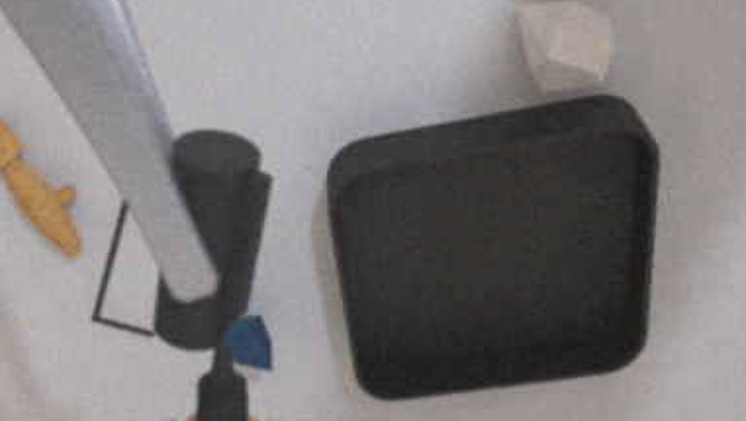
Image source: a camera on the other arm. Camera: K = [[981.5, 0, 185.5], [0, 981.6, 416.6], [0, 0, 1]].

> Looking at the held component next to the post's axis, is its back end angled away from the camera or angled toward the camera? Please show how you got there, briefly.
If it were straight, the held component would be seen about 57° from end-on
It's seen about 53° from end-on
Its back end leans 57 - 53 = 4° toward the camera, so its leading end points away from the camera
=> Toward
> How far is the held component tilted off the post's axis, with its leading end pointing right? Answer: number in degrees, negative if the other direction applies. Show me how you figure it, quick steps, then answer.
Leading end at (191, 328)
30 mm back along its center line: (215, 165)
If it were straight, that would be at (188, 157)
The difference has a component of 27.2 px right
At about 6.85 px/mm, that's 27.2 / 6.85 = 4.0 mm
Its back end leans asin(4.0 / 30) = 8° that way, so its leading end points left
=> -8
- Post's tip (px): (222, 349)
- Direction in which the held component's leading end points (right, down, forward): [-0.11, 0.73, 0.68]
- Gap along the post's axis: 4.0 mm
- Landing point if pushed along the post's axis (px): (191, 348)
